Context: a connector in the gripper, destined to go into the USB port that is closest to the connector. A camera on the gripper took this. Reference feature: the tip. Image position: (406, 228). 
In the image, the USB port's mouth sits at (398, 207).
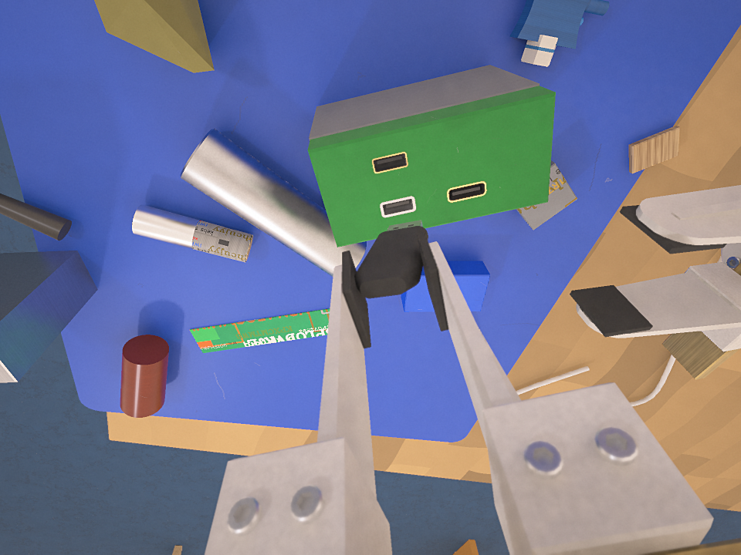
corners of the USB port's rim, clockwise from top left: (382, 204), (411, 198), (413, 209), (384, 215)
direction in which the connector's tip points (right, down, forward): [0.19, -0.39, 0.90]

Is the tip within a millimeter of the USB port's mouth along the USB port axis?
no
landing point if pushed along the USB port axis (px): (398, 202)

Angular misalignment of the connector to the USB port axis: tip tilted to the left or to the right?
right

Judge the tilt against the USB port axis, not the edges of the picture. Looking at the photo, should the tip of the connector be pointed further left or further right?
It should be pointed further left.

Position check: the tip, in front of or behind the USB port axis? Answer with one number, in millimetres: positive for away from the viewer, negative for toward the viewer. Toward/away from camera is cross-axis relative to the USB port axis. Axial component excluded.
-2

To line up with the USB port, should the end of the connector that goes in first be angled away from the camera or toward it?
toward

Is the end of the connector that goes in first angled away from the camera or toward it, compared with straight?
away

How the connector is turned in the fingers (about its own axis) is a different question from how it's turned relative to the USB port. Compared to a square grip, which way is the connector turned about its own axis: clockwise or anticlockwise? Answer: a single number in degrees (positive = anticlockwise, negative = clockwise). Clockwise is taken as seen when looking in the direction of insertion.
-1
